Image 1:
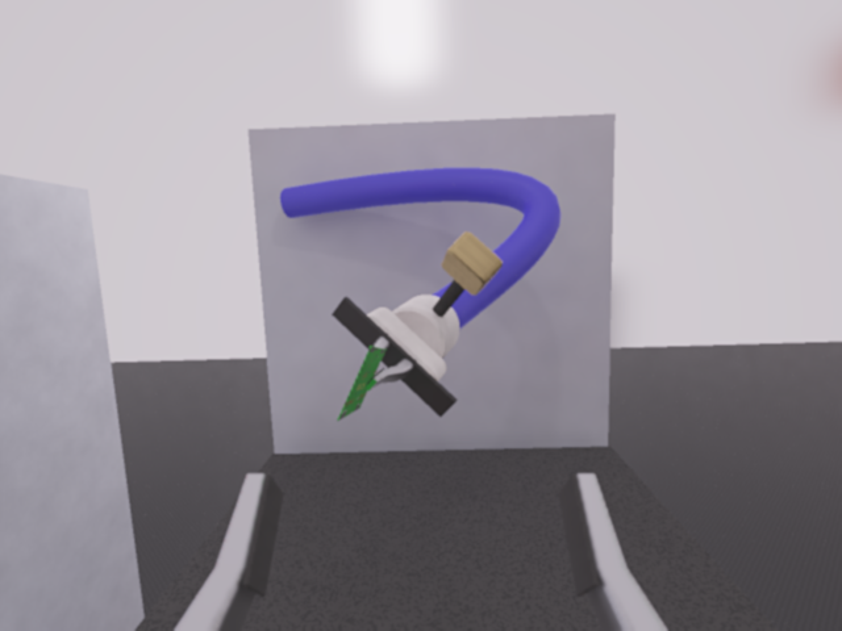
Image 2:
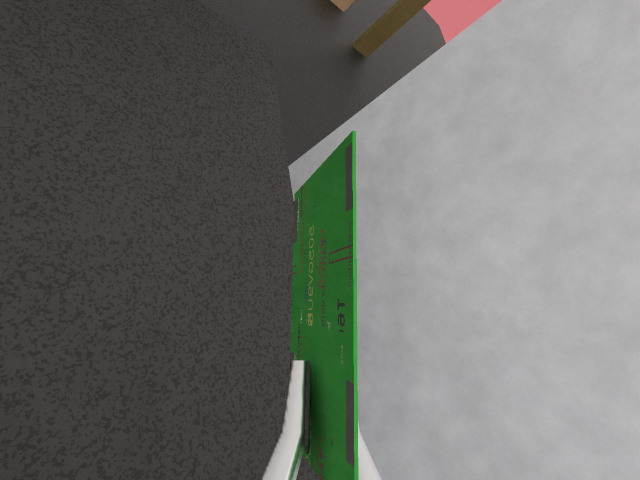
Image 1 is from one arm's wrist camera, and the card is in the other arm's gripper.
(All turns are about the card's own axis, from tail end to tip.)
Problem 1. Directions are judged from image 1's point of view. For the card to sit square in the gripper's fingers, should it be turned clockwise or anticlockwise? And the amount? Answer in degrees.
clockwise, 19 deg
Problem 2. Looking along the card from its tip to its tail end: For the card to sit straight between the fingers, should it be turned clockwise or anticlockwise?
clockwise
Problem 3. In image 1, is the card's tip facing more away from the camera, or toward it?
toward
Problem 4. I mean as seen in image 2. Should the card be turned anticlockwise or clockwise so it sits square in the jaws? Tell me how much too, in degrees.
anticlockwise, 19 deg
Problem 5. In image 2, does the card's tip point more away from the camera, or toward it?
away
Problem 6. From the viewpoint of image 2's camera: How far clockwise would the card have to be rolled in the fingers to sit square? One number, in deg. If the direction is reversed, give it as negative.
-19
